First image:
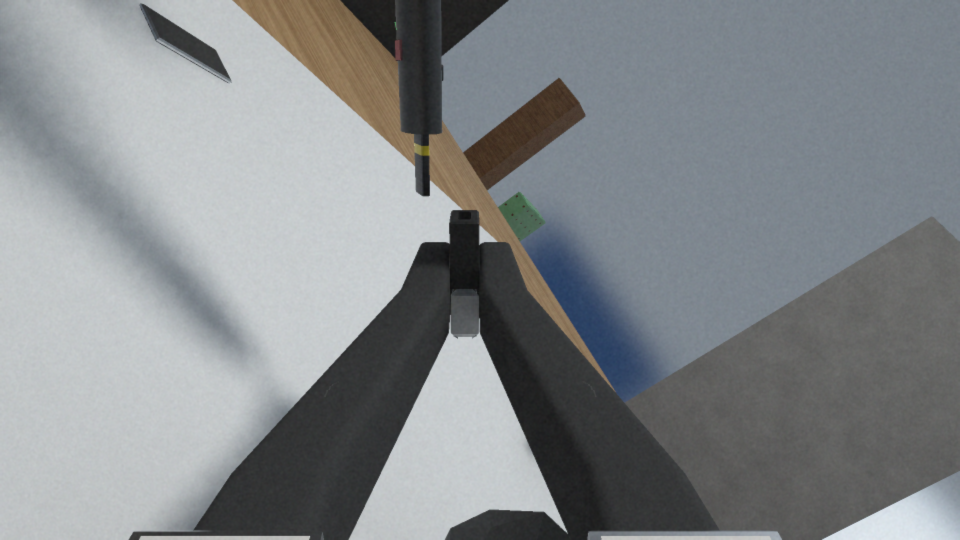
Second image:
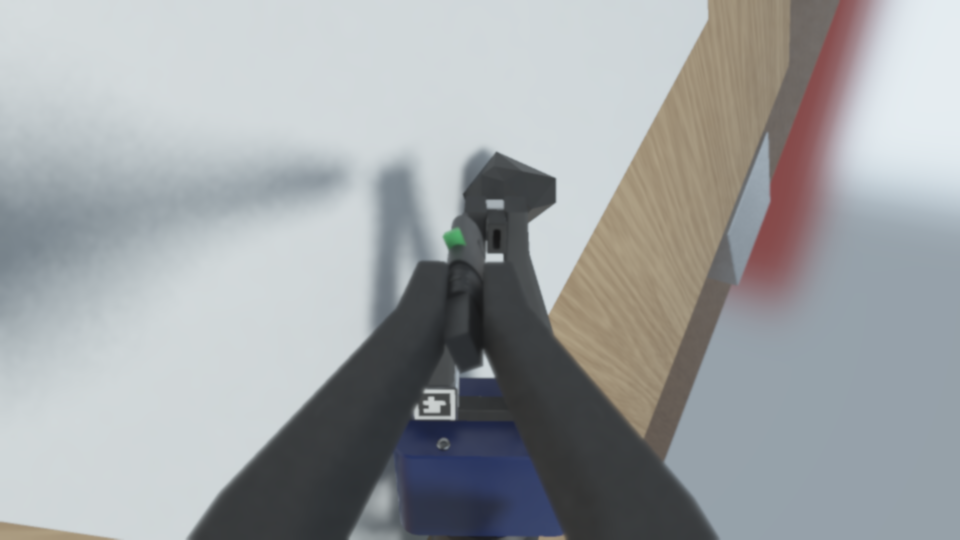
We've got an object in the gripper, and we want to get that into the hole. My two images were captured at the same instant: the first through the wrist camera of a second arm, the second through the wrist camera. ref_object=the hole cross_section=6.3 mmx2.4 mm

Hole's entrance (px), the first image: [464, 215]
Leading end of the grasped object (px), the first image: [422, 193]
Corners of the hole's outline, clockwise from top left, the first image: [458, 211], [470, 211], [470, 219], [458, 219]
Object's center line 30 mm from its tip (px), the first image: [418, 31]
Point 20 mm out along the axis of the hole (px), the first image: [464, 106]
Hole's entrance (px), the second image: [496, 239]
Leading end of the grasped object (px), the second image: [467, 221]
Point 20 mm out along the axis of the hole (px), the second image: [499, 268]
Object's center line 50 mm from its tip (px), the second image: [465, 307]
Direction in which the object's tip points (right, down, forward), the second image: [0.00, -0.41, 0.91]
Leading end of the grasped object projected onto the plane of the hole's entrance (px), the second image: [467, 218]
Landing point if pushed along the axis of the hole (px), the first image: [423, 207]

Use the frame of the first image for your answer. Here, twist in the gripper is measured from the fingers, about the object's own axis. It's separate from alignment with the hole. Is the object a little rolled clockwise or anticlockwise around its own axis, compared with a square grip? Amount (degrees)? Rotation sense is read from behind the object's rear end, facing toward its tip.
Anticlockwise, 21°

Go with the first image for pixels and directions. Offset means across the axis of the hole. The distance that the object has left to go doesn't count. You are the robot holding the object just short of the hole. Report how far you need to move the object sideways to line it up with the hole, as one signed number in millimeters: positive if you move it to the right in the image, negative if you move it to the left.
+8.1 mm

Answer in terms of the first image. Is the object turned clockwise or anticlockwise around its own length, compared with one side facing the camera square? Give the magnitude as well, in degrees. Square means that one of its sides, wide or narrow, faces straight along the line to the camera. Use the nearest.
Anticlockwise, 16°

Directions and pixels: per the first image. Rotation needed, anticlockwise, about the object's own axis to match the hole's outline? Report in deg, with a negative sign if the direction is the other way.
-21

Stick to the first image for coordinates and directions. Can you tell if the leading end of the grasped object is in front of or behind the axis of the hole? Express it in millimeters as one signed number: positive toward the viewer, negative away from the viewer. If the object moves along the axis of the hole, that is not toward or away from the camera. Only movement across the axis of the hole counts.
-6.9

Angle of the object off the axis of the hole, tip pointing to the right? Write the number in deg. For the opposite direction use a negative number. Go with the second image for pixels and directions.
0

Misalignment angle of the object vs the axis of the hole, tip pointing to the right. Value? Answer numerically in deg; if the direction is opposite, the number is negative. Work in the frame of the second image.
0
